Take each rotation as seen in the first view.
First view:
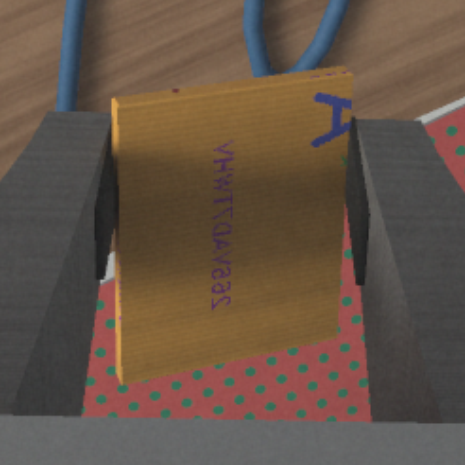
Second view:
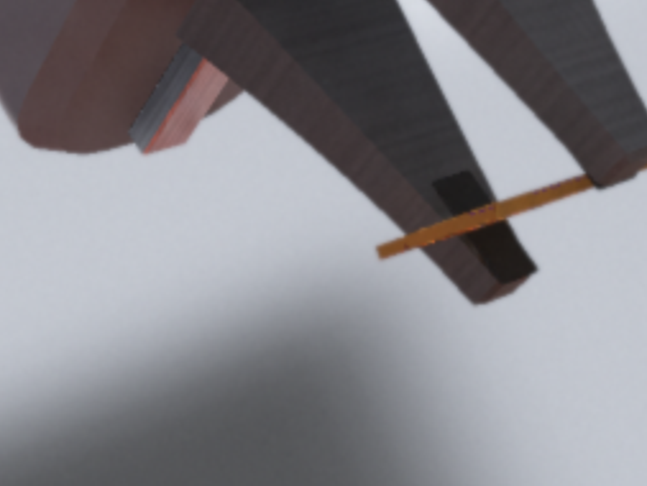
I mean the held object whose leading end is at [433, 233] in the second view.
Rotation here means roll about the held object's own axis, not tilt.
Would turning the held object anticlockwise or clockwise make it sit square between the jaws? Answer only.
clockwise
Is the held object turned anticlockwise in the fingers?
yes
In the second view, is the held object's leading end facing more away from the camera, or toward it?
toward
